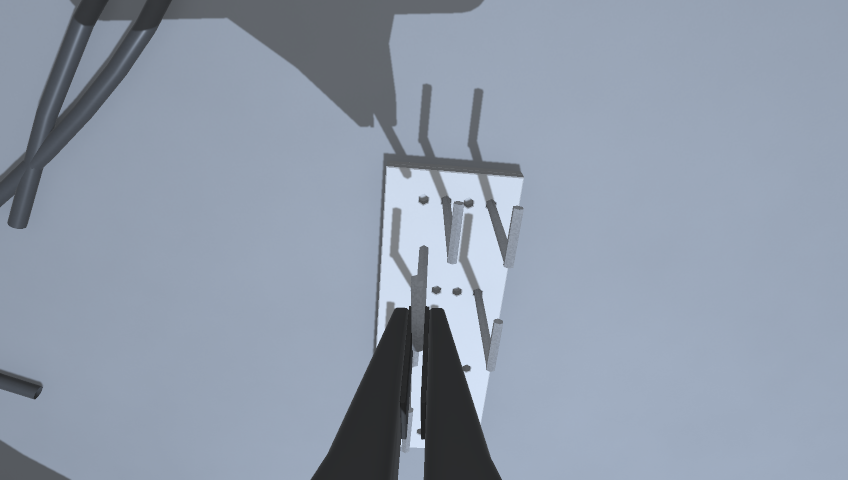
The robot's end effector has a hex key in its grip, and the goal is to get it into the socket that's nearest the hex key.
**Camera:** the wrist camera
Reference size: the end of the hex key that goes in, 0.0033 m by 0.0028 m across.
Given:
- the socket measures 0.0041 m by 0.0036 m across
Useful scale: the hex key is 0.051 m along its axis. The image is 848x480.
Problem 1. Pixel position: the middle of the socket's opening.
[423, 199]
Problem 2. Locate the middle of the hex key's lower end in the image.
[423, 249]
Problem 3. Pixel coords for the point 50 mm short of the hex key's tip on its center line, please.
[418, 344]
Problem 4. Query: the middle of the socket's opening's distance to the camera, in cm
19.7 cm
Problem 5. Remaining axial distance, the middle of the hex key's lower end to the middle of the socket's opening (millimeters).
33.7 mm
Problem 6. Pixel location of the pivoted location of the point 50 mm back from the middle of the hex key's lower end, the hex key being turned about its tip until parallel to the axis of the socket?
[424, 344]
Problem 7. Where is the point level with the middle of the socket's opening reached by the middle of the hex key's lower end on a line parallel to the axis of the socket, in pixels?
[423, 209]
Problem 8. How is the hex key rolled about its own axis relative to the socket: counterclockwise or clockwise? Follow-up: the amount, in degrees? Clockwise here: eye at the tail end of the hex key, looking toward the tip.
Hard to tell from this view: probably between 19.0 deg clockwise and 10.0 deg counterclockwise. I'd look again from closer, or from another side.
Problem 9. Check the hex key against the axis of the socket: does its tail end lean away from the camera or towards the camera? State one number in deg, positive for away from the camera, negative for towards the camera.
-0.1
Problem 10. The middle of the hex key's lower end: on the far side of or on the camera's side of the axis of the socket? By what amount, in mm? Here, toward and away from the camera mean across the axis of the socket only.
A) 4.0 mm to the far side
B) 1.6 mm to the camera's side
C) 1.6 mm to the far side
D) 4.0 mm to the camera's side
A
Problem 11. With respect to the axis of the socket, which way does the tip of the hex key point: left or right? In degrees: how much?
Right, 1.7 deg
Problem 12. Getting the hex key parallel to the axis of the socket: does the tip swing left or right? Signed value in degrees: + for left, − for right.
1.7
